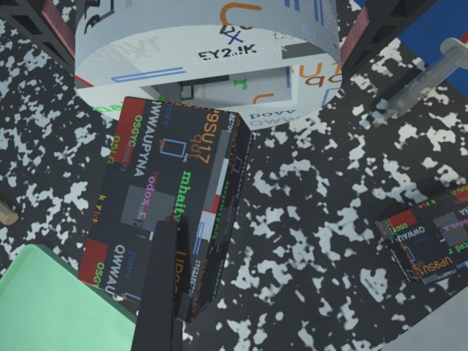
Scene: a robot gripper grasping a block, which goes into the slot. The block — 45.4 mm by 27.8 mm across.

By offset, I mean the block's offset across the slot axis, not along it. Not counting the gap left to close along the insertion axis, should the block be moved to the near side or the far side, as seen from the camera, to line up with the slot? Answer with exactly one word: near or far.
near
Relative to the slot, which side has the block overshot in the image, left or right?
Left
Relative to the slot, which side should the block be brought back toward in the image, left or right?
Right
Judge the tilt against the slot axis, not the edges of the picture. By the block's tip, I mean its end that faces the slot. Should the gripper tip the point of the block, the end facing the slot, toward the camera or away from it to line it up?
Away from it
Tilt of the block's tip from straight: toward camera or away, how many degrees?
Toward, 3.6°
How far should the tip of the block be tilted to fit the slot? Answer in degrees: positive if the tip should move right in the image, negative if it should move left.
-15.4°
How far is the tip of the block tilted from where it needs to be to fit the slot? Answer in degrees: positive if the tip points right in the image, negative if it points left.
+15.4°
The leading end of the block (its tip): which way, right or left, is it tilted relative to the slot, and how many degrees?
Right, 15.4°
